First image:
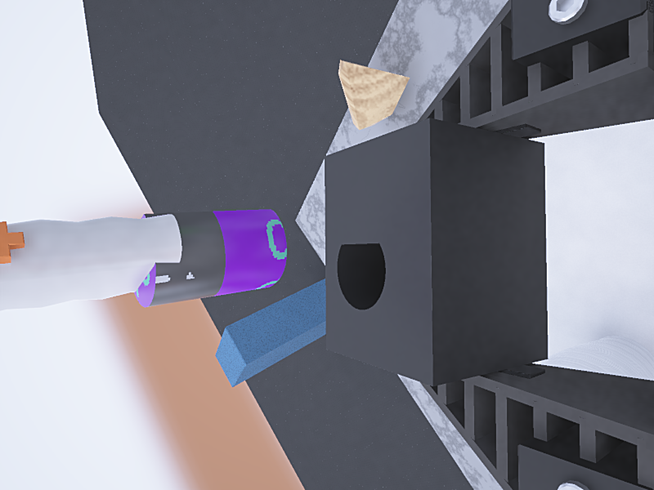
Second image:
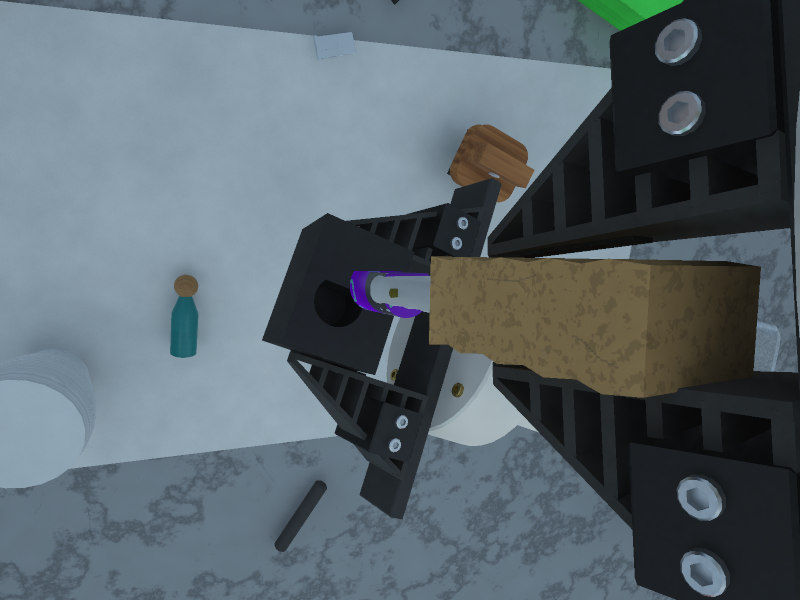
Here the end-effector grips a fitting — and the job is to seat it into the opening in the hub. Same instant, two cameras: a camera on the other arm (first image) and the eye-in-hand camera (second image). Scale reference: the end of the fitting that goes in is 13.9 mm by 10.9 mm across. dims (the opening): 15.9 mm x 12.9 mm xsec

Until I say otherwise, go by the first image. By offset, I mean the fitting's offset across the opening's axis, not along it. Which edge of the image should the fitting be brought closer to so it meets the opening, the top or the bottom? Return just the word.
bottom

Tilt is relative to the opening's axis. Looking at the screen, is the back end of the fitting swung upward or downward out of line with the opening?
downward

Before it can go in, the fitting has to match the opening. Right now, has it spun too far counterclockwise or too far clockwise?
counterclockwise

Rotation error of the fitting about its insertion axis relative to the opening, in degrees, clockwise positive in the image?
-21.5

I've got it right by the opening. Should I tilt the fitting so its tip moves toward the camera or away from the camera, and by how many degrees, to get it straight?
Tip toward the camera, 6.1°

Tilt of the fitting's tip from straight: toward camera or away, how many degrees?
Away, 6.1°

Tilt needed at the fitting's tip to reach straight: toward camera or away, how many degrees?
Toward, 6.1°

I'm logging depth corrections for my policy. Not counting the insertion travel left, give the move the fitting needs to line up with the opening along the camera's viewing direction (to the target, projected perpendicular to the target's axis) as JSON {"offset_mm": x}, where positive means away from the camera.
{"offset_mm": 1.5}

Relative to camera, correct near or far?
Far

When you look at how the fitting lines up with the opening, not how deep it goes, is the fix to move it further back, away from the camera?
Yes
